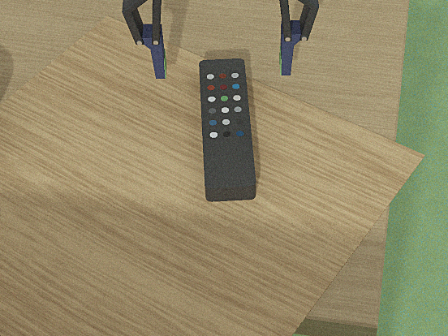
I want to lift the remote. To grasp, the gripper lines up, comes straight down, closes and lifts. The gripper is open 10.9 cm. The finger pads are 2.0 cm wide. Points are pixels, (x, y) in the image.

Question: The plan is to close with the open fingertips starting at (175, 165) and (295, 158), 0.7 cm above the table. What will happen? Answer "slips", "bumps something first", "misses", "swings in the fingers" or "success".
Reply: success
